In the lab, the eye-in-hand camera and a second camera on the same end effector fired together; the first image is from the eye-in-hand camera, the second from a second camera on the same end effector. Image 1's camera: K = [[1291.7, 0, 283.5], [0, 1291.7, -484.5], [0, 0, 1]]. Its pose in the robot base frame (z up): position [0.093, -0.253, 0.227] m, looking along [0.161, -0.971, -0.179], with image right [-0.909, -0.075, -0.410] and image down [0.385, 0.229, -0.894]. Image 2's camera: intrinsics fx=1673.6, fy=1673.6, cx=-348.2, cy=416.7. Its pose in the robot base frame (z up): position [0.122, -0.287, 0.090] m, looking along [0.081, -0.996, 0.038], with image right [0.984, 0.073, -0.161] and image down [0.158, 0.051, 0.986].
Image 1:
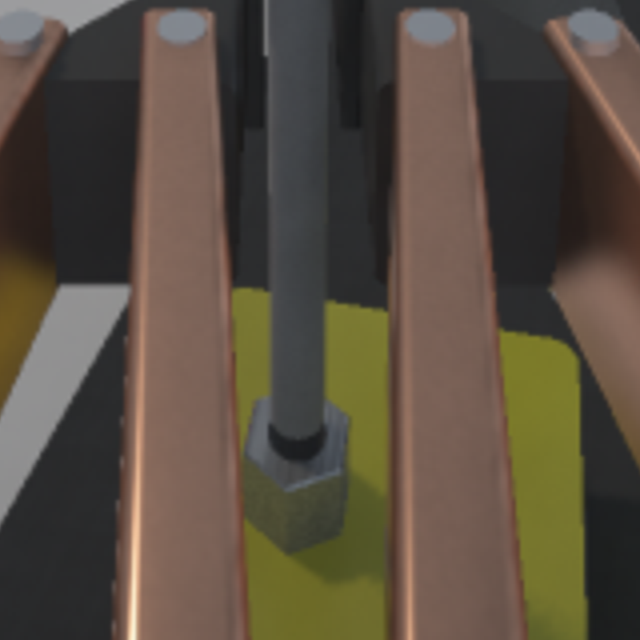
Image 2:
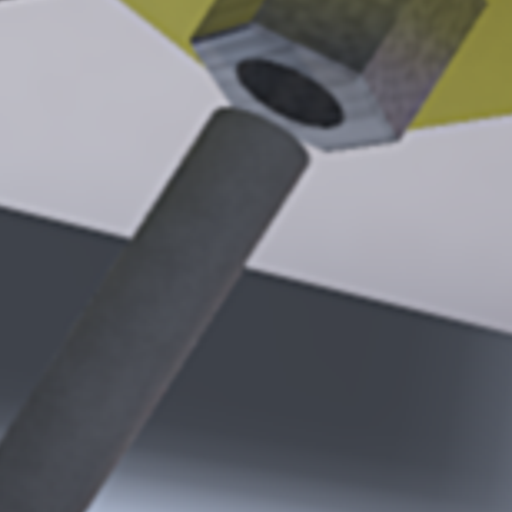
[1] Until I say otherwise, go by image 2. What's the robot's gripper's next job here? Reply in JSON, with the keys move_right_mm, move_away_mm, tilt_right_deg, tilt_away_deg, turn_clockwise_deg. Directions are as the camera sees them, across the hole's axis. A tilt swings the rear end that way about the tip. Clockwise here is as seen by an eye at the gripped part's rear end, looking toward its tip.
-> {"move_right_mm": 0.0, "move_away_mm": 0.0, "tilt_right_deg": 0, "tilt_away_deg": 0, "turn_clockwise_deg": 0}
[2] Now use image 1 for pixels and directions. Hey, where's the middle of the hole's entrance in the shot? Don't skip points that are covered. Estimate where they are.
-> (297, 433)
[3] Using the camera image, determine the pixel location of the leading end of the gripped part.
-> (297, 412)
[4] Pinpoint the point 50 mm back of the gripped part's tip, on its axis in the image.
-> (298, 147)
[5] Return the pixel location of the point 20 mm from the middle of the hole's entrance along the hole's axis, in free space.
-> (297, 333)
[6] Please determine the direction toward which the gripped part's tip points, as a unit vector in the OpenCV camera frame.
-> [0.00, 0.96, 0.28]
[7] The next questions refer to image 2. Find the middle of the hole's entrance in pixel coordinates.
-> (289, 94)
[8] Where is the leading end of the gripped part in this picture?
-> (260, 138)
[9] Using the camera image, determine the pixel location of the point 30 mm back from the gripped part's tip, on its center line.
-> (55, 457)
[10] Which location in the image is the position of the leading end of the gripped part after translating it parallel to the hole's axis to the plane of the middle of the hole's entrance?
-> (289, 93)
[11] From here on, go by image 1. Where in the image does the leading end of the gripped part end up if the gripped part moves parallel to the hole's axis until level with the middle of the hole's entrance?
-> (297, 433)
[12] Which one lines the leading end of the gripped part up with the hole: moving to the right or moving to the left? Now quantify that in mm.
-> 0 mm
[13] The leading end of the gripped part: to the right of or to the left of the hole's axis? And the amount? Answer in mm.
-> 0 mm
